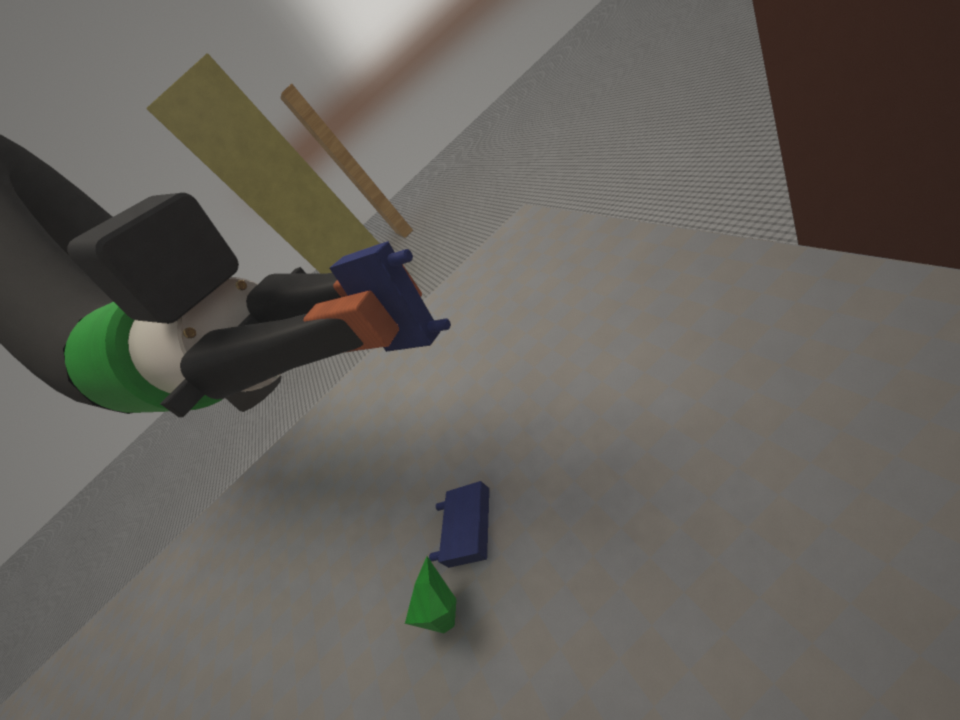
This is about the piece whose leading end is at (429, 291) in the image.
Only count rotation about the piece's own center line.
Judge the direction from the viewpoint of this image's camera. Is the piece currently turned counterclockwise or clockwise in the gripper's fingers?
Clockwise
